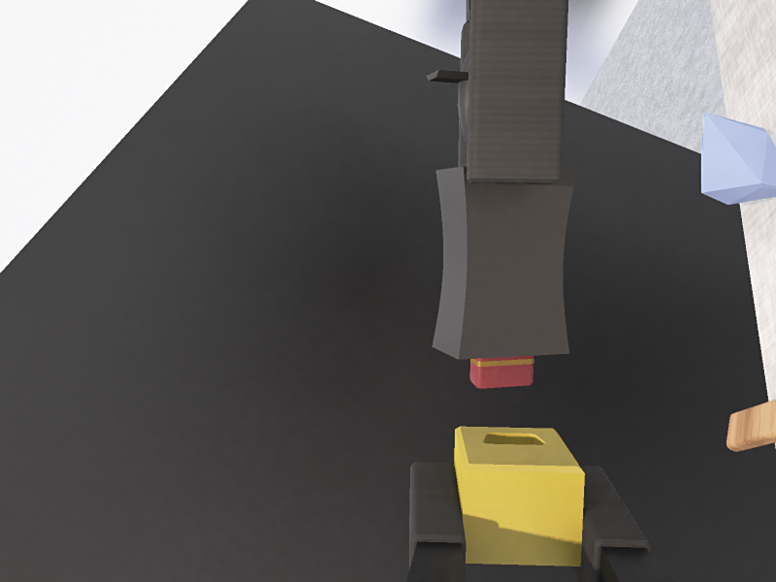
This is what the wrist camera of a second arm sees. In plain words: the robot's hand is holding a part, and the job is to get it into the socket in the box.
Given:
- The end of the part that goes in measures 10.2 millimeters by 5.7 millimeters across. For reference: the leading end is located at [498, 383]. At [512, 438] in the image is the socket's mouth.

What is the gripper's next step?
Turn the part 20° clockwise, as seen from its tail end. Shift the part 2.6 mm right and 6.2 mm away from the camera. Then push it straight in.
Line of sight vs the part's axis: 77°
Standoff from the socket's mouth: 11.2 mm
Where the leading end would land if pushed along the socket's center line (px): [496, 448]
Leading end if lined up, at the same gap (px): [514, 375]
